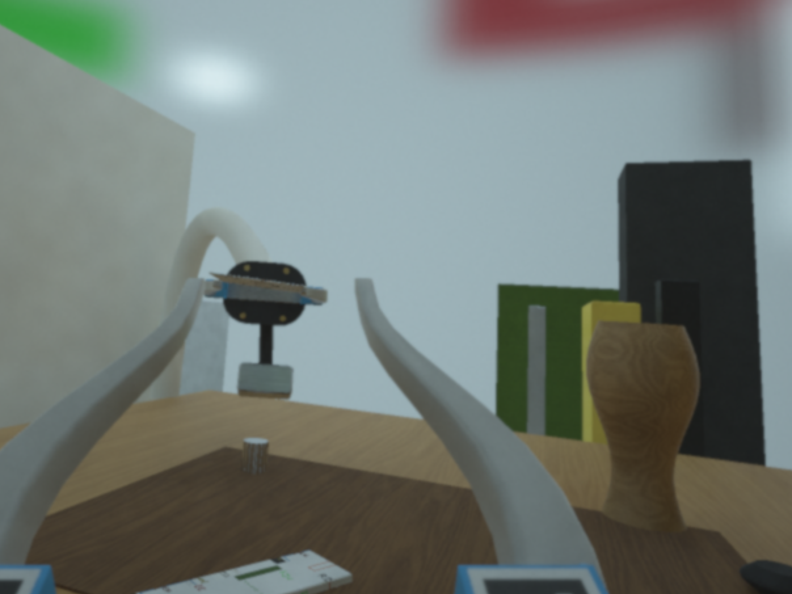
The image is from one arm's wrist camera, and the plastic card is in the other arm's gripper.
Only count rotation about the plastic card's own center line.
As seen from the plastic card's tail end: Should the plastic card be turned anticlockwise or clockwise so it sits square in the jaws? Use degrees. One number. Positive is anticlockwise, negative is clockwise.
-4
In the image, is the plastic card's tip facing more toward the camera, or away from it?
toward
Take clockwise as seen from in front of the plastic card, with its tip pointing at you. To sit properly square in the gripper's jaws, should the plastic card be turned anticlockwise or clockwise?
anticlockwise
